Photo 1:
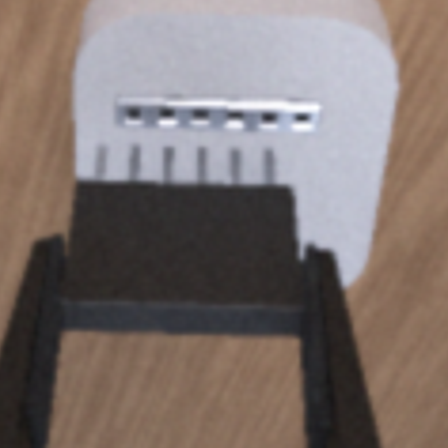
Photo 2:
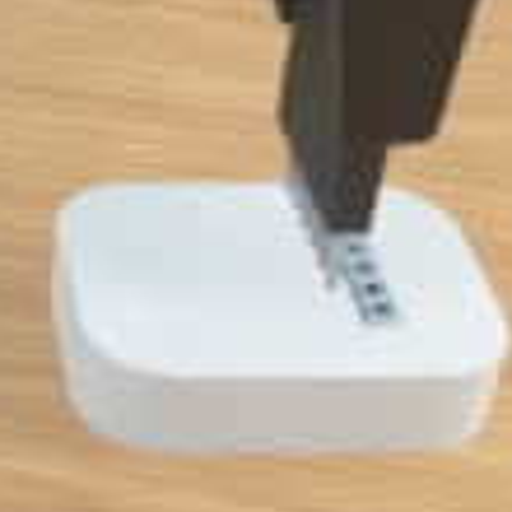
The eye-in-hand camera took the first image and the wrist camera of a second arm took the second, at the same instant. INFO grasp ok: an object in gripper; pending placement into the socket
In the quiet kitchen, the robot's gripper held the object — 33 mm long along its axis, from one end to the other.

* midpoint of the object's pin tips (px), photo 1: (185, 150)
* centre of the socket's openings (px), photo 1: (218, 117)
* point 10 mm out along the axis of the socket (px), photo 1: (219, 161)
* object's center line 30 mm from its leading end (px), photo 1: (182, 300)
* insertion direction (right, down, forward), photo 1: [0.02, -0.58, 0.82]
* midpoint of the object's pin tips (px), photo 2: (308, 236)
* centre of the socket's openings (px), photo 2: (359, 256)
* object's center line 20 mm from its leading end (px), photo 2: (333, 110)
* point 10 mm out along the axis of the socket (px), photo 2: (374, 195)
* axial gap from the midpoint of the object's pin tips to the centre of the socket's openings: 0.2 mm
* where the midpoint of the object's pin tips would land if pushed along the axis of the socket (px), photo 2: (308, 238)
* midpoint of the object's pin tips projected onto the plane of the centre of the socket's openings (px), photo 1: (185, 149)
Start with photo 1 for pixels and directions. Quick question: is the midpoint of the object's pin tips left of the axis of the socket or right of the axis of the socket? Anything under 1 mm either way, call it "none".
left
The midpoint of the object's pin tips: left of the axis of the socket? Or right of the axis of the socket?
left
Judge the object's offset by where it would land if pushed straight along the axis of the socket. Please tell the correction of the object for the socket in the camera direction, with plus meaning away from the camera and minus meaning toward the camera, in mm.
-6.2 mm
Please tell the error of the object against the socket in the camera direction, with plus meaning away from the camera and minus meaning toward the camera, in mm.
+6.2 mm
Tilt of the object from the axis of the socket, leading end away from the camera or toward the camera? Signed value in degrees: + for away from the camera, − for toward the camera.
-1
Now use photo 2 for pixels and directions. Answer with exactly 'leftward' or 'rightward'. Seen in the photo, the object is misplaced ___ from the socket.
leftward
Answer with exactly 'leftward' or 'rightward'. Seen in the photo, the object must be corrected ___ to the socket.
rightward
